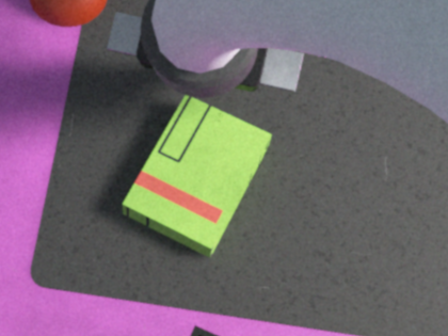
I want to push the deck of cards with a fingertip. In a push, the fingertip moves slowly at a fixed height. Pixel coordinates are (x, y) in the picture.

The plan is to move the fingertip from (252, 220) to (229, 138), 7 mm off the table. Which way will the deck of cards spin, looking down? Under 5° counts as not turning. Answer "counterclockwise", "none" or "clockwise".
counterclockwise
